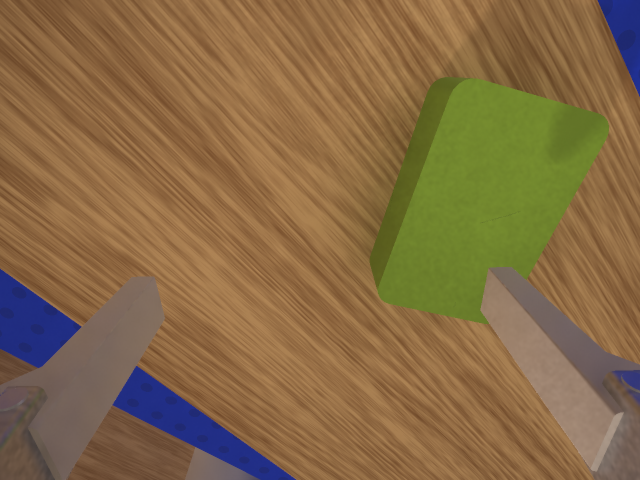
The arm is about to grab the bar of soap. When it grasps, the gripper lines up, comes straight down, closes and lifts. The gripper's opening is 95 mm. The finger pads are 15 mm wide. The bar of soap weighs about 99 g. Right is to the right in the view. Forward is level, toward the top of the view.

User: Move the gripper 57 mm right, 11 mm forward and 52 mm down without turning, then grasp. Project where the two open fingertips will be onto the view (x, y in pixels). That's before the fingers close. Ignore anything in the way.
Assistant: [342, 203] and [574, 197]

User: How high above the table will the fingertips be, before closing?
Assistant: 8 mm

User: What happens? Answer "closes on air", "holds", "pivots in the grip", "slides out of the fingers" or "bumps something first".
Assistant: holds

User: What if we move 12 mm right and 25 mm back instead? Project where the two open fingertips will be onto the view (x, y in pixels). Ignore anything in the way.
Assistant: [211, 362] and [506, 355]

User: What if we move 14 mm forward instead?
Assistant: [150, 255] and [494, 246]

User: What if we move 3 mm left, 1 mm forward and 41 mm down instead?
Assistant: [193, 237] and [434, 231]

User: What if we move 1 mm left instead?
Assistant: [158, 298] and [482, 290]

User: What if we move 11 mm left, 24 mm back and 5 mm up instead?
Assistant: [132, 373] and [439, 365]

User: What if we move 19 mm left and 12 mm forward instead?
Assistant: [85, 262] and [426, 253]

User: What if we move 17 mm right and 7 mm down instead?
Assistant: [223, 286] and [530, 278]
